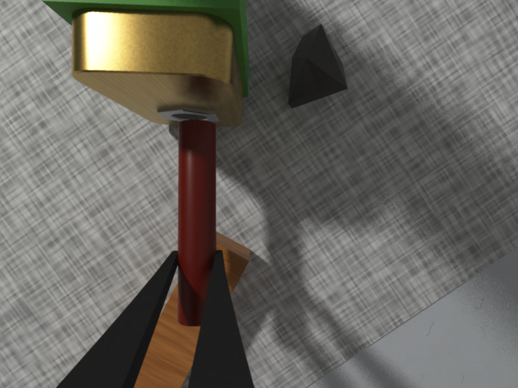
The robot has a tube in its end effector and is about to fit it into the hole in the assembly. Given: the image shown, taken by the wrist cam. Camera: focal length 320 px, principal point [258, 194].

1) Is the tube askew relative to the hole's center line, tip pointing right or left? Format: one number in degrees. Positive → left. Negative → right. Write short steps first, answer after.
Tip at [197, 124]
50 mm back along its center line: [197, 233]
If it were straight, that would be at [194, 232]
The difference has a component of 2.3 px right
At about 2.22 px/mm, that's 2.3 / 2.22 = 1.0 mm
Its tail end leans asin(1.0 / 50) = 1° that way, so its tip points left
Answer: 1
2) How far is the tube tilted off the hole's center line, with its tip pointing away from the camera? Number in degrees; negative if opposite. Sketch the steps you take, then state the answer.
If it were straight, the tube would be seen about 81° from end-on
It's seen about 75° from end-on
Its tail end leans 81 - 75 = 6° closer to the camera, so its tip points farther from the camera
Answer: 6
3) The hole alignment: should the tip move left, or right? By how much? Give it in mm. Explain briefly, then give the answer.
Tip at [197, 124], hole at [189, 117]
Gap along the axis ≈ 5.2 mm
Pushed straight in, it lands at [197, 113]
Its miss has a component of 7.8 px right
Scale that way ≈ 2.15 px/mm
Offset = 7.8 / 2.15 = 3.6 mm
Answer: 3.6 mm left
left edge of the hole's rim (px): [171, 116]
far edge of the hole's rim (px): [189, 120]
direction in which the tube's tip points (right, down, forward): [-0.01, -1.00, 0.05]
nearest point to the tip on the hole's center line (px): [189, 128]
